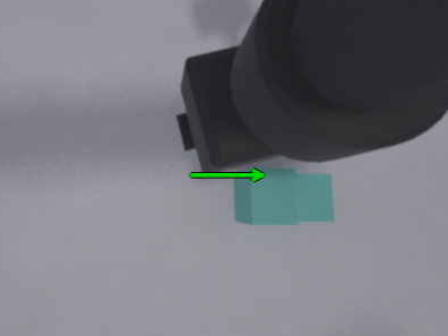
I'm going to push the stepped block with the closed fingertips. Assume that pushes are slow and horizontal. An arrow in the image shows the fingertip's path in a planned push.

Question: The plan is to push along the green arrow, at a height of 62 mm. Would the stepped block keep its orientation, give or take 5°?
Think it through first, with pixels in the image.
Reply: The push goes from (191, 175) to (262, 175).
In the image, it goes mostly right.
The center of mass is at (271, 197). Projected to the push's height, it's at (284, 196).
The push's line passes above the center of mass.
Pushing right, above the center of mass, turns it clockwise.
Answer: No
